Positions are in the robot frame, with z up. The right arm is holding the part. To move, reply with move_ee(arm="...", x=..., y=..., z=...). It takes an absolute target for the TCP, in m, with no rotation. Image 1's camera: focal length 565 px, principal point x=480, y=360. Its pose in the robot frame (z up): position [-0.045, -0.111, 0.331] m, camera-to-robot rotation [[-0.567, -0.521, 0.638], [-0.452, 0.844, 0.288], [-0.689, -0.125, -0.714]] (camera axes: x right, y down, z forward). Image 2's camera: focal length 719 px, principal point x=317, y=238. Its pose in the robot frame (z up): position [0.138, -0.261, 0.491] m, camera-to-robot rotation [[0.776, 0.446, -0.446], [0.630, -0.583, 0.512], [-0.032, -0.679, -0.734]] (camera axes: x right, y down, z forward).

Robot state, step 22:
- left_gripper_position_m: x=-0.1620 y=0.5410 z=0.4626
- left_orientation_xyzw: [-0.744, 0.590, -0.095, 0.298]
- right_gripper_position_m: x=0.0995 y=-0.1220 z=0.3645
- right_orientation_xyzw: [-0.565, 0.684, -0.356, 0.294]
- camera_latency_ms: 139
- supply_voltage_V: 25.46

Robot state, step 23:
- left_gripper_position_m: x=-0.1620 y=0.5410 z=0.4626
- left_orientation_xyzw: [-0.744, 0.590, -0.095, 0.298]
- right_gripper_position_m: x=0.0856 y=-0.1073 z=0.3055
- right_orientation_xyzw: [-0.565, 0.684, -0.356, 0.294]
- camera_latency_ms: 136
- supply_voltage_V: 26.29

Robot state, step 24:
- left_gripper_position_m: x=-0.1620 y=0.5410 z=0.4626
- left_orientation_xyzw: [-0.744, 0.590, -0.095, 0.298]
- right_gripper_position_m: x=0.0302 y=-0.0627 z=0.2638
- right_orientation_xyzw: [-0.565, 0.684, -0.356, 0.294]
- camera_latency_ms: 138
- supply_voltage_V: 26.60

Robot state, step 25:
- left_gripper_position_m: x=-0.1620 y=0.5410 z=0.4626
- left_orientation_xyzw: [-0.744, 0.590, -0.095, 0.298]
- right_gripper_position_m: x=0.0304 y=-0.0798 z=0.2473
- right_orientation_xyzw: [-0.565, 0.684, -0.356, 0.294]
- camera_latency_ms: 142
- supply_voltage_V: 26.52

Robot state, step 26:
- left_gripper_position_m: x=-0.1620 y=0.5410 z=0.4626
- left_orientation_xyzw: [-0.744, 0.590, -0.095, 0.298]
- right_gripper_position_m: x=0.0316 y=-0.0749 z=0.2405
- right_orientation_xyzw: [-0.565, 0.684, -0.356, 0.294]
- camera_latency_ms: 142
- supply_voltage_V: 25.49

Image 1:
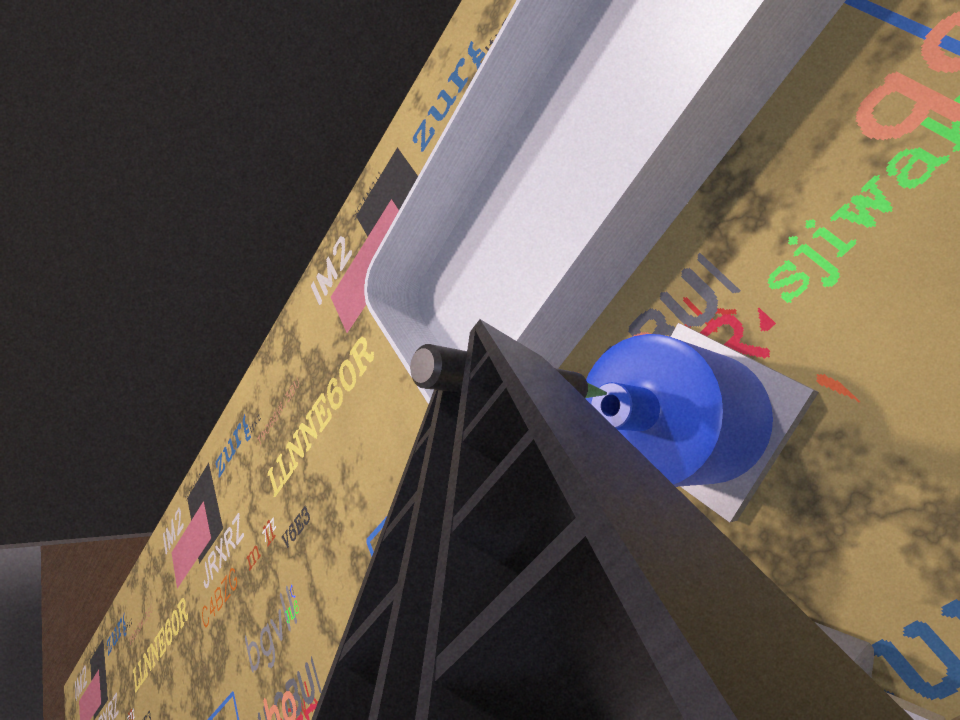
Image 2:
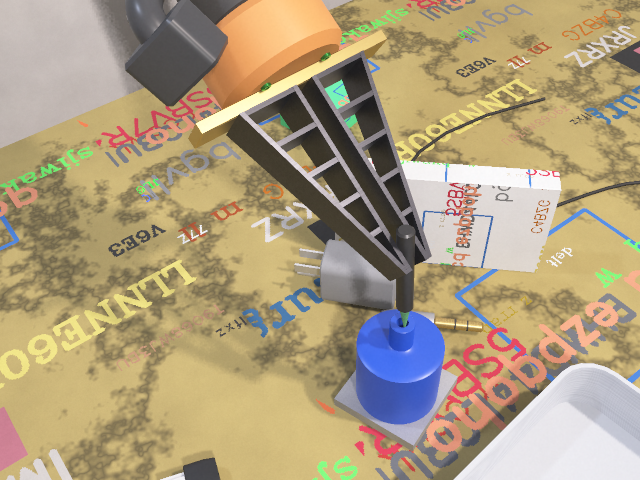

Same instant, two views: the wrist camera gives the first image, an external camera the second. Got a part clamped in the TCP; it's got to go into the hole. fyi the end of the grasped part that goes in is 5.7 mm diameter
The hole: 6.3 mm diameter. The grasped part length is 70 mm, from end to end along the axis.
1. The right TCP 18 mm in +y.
move_ee(arm="right", x=0.0316, y=-0.0569, z=0.2405)
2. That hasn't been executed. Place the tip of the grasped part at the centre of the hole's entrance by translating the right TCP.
move_ee(arm="right", x=0.0289, y=-0.0727, z=0.2392)
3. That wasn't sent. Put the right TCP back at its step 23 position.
move_ee(arm="right", x=0.0856, y=-0.1073, z=0.3055)
